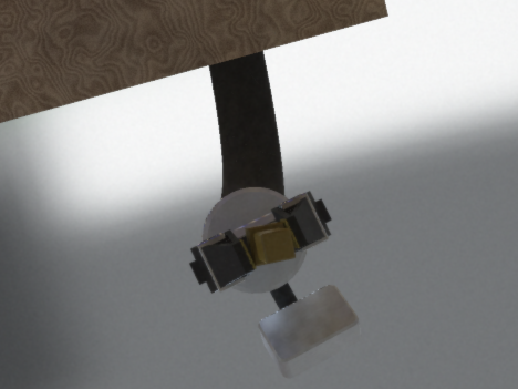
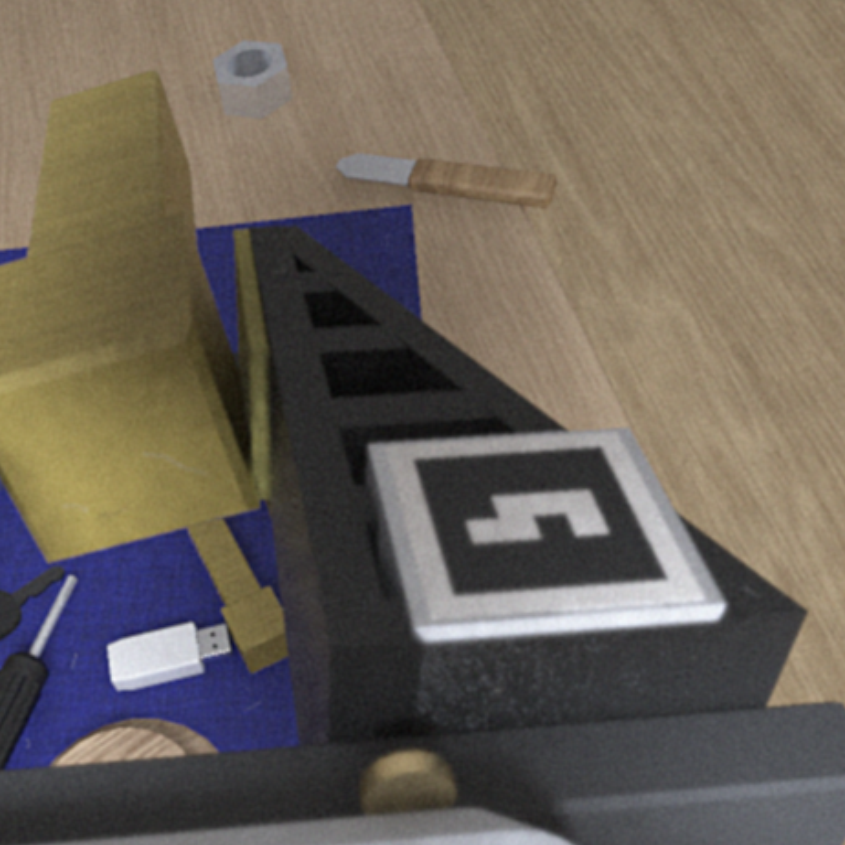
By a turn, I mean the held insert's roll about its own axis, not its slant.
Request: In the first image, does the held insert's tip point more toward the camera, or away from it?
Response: Toward
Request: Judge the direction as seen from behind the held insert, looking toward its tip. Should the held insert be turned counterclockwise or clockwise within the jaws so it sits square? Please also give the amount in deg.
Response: Clockwise, 14°
